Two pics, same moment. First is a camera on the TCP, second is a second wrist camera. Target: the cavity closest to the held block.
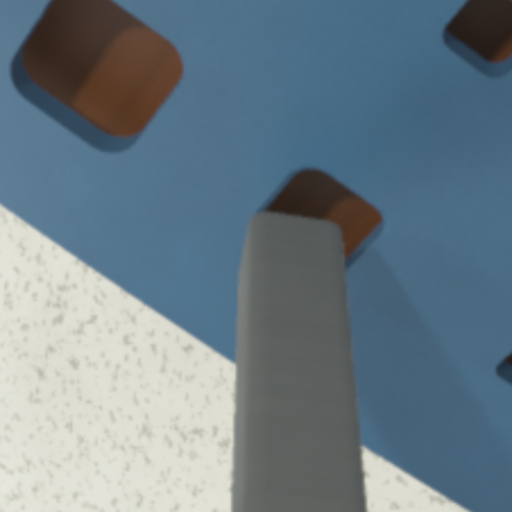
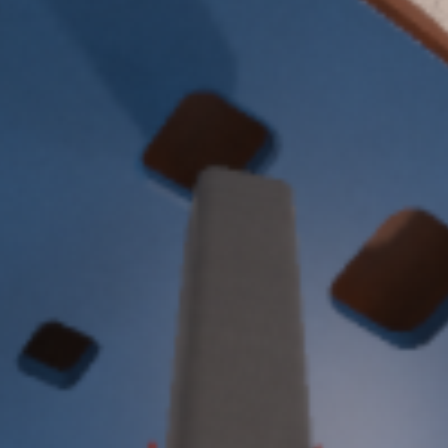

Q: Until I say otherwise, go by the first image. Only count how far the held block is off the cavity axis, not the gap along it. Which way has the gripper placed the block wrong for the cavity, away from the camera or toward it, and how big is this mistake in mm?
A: Toward the camera, 3.0 mm.

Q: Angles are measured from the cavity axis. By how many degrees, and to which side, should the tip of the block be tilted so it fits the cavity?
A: 10° to the right

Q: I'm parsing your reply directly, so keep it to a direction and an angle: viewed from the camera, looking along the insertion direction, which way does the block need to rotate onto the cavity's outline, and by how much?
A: clockwise 25°

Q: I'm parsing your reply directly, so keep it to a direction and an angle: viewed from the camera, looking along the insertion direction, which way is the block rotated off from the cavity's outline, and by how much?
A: counterclockwise 25°

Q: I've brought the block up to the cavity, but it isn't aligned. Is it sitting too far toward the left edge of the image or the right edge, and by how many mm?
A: The left edge, 3.5 mm

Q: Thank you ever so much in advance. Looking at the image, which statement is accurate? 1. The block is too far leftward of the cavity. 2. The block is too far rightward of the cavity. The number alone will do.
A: 1
